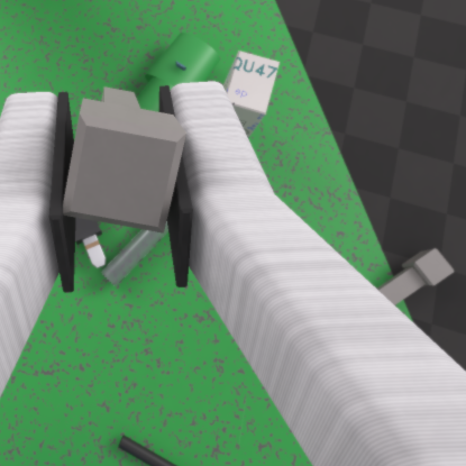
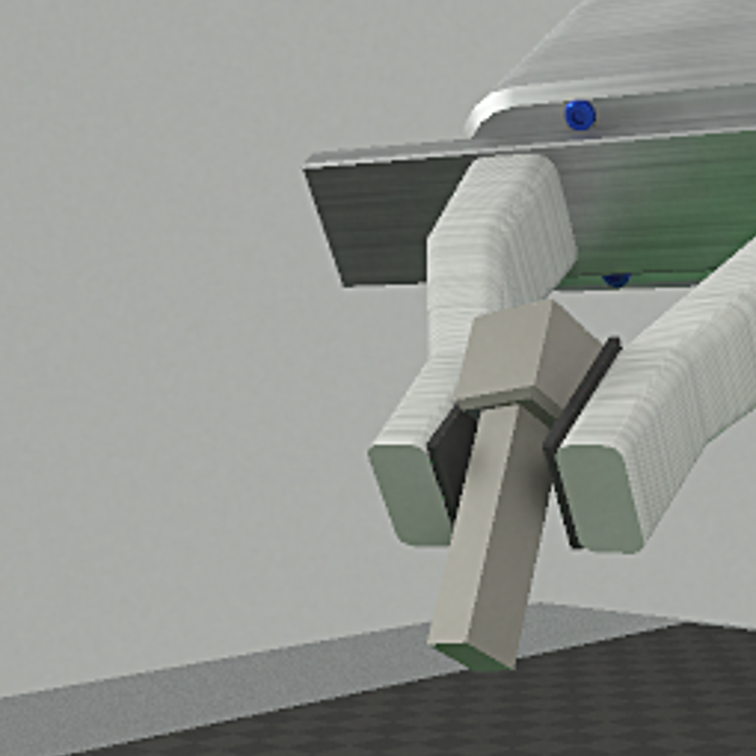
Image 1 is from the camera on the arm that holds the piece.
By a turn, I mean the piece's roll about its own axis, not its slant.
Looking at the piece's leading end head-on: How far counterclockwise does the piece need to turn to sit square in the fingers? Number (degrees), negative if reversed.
-14.1

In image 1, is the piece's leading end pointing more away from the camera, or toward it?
away
